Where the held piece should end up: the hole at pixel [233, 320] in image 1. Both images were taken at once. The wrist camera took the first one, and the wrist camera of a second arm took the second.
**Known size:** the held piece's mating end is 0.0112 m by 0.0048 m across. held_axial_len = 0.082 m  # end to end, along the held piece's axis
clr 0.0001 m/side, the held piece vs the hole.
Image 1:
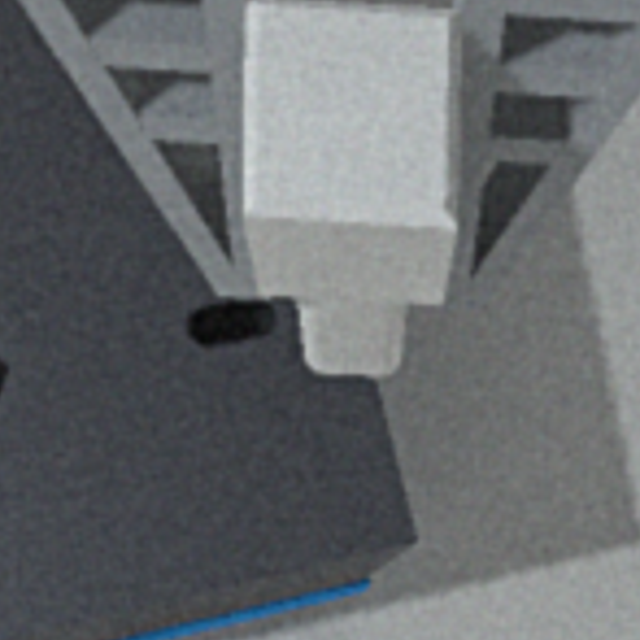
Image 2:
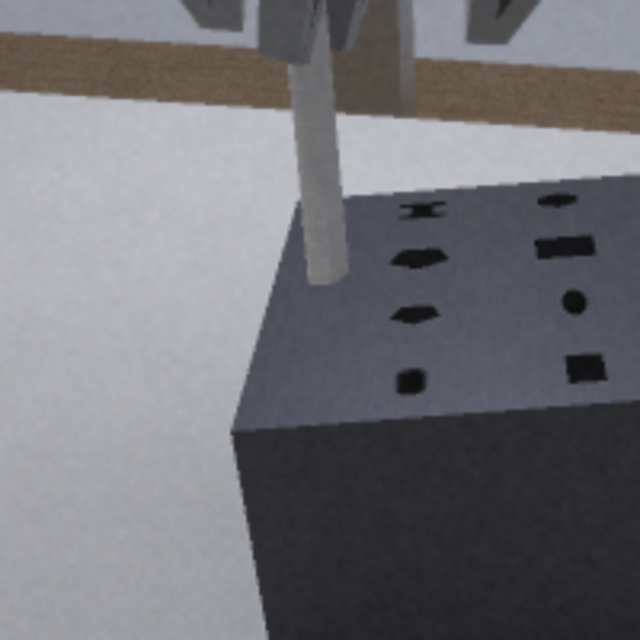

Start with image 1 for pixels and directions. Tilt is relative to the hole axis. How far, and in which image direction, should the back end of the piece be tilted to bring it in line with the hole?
7° to the right

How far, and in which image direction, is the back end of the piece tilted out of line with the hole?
7° to the left

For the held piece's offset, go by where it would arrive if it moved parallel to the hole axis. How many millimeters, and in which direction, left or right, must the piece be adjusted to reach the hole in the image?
12.1 mm, left

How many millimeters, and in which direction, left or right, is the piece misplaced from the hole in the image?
12.1 mm, right

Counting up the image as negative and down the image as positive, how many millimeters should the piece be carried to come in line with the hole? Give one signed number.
-8.9 mm

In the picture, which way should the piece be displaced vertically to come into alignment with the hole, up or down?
Up

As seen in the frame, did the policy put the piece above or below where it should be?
Below

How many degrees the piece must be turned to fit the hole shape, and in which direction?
16° counterclockwise

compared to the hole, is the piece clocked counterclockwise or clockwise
clockwise
